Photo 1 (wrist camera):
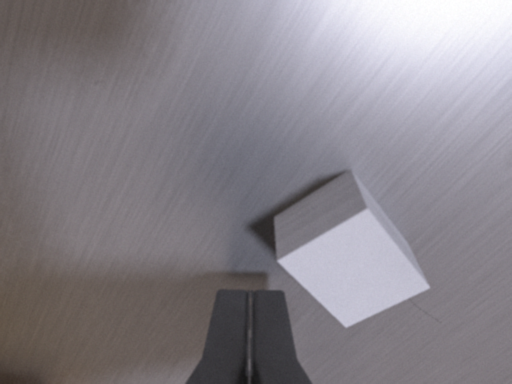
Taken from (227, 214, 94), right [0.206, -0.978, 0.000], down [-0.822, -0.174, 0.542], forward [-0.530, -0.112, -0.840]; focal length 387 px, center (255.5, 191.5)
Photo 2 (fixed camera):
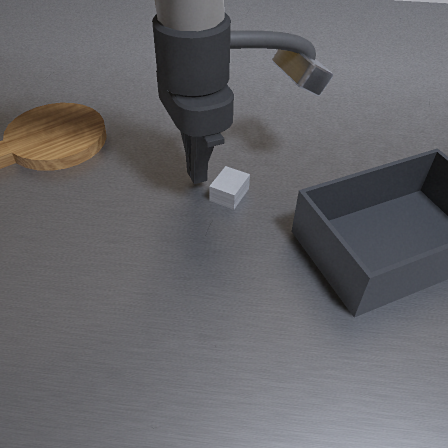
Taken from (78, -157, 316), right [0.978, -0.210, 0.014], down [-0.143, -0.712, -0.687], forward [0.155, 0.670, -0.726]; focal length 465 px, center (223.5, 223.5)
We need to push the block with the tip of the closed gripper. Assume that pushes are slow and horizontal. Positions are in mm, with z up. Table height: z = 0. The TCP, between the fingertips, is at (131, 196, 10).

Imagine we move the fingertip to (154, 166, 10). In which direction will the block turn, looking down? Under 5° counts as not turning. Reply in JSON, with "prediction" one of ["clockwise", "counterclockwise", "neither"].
{"prediction": "counterclockwise"}
